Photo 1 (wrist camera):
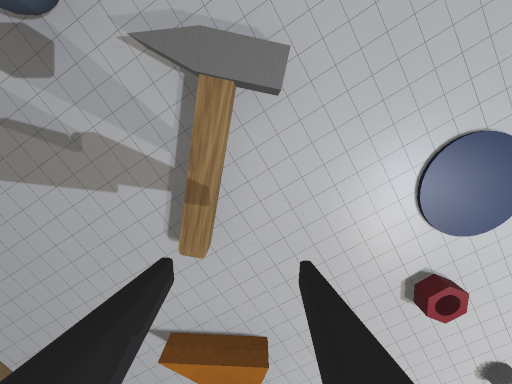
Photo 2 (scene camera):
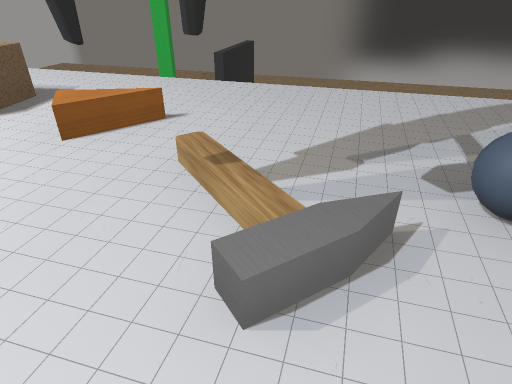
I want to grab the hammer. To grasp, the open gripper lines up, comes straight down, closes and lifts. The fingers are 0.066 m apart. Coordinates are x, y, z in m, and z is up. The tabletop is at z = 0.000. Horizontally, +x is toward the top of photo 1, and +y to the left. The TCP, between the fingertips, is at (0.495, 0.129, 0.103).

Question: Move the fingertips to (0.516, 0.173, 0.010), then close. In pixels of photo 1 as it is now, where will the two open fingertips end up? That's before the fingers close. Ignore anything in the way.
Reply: (160, 187) and (233, 188)

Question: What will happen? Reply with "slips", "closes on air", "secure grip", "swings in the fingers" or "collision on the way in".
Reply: swings in the fingers
